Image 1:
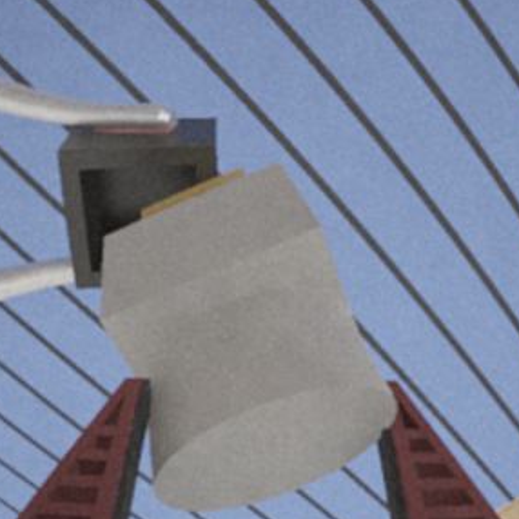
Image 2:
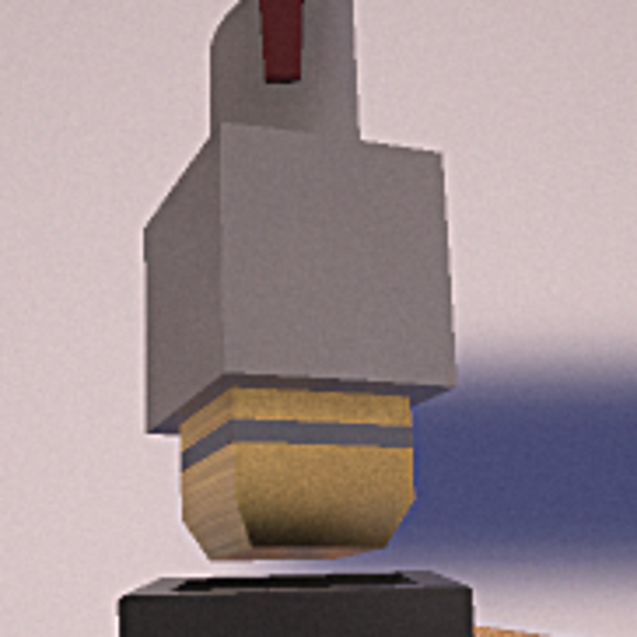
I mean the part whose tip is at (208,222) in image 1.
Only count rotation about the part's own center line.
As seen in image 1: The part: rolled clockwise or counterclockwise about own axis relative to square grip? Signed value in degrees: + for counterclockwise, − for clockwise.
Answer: 20.9
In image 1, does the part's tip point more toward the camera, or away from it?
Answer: away
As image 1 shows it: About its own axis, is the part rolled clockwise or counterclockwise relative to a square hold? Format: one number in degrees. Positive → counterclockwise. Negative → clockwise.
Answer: 20.9
